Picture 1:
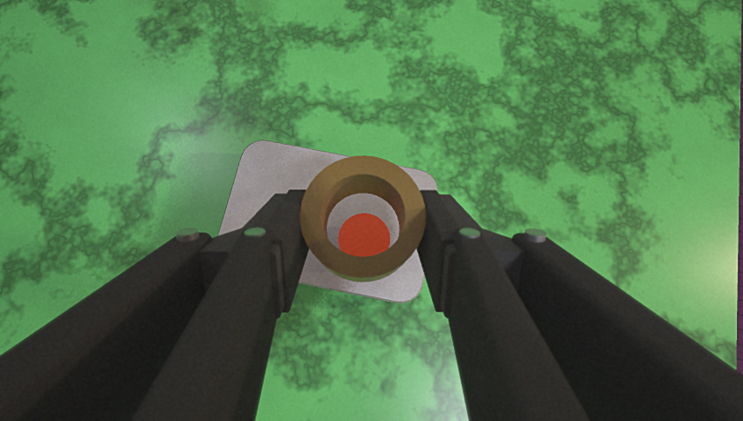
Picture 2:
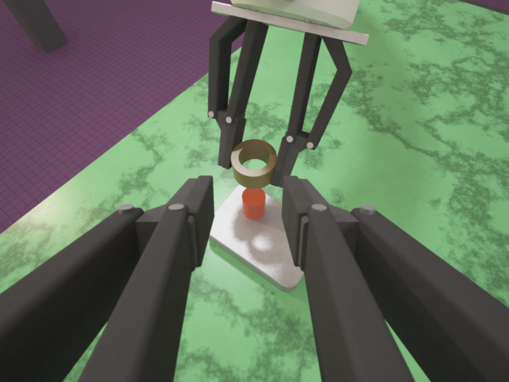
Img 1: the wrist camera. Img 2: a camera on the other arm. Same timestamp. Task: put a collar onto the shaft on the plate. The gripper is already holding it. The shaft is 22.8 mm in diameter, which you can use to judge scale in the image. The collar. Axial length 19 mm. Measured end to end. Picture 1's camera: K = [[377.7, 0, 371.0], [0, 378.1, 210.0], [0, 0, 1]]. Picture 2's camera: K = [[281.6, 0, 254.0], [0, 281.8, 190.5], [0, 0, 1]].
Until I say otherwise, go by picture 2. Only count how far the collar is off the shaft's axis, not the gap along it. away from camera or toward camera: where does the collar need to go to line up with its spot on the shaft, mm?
toward camera, 2 mm

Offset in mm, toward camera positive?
-2 mm

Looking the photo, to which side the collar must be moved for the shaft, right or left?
Left
